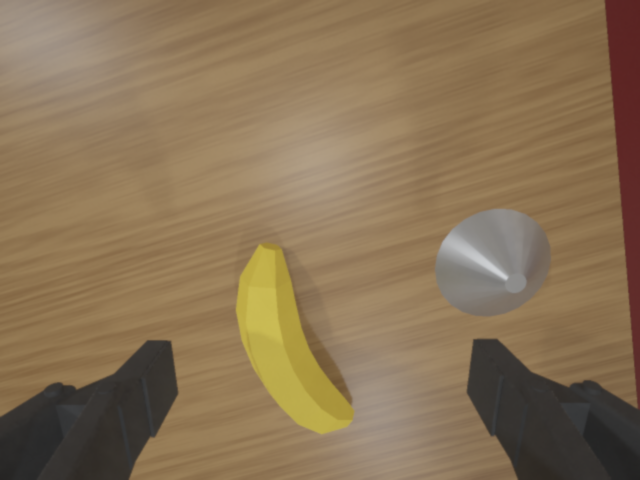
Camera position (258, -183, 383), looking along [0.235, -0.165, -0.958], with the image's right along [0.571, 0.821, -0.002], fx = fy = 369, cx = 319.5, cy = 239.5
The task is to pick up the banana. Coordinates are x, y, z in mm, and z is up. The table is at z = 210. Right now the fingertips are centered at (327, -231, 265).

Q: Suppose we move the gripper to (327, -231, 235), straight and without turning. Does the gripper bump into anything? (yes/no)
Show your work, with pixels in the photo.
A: Path of the gripper's tip: (322, 366) to (321, 324)
Height above the table: 55 mm to 25 mm
Nothing is in the way.
Answer: no
